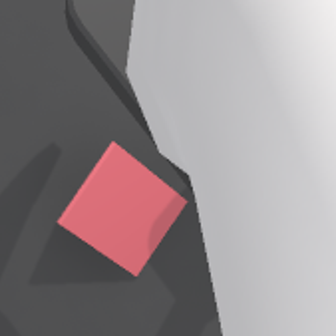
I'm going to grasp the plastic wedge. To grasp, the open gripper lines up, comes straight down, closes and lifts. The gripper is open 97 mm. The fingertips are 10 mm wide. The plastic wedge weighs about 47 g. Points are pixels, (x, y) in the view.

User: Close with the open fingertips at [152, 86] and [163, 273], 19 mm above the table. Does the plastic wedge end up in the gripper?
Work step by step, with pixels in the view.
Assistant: Way in: clear.
The fingers overlap it by 3 mm from their tips.
They meet a corner or a slope.
That's too steep for friction to hold.
Answer: No.
